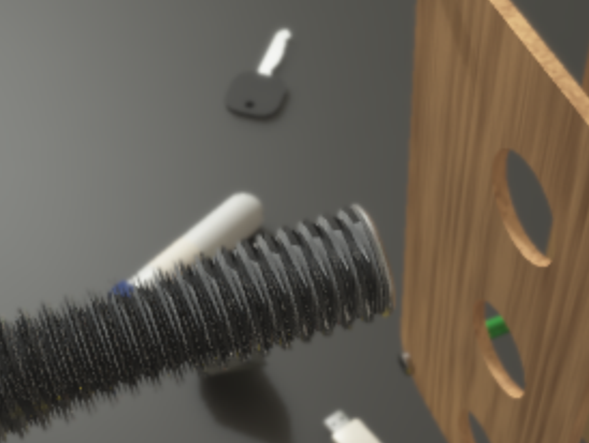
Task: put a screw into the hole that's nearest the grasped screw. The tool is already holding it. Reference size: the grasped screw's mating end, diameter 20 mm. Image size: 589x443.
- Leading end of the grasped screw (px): [374, 259]
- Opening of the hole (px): [522, 207]
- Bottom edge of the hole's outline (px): [545, 266]
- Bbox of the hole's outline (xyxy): [491, 148, 555, 266]
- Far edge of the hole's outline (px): [500, 216]
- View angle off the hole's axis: 67.1°
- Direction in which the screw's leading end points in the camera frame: [0.93, -0.30, 0.22]
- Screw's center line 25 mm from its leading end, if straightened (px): [232, 313]
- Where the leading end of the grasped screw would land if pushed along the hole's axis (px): [514, 206]

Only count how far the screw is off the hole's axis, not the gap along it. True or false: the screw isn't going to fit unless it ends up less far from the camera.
True

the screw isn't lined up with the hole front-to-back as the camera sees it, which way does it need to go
forward, toward the camera

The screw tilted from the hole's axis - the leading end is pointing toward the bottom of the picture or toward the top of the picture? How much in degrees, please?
Down, 2.9°

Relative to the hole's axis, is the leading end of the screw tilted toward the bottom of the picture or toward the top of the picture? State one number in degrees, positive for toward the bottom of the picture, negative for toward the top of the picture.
2.9

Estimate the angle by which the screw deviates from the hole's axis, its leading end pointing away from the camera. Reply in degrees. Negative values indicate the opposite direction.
-1.9

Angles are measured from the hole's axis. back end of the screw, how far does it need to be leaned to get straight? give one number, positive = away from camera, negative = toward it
-1.9°
